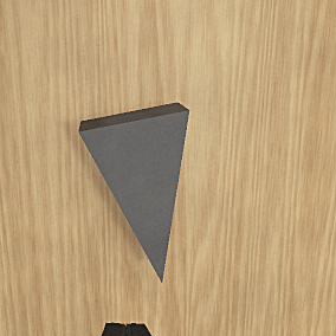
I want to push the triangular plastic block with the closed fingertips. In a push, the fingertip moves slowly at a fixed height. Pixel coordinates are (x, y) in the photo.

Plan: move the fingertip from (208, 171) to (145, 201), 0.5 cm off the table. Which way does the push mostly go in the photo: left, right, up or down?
left

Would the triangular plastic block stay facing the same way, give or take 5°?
No.
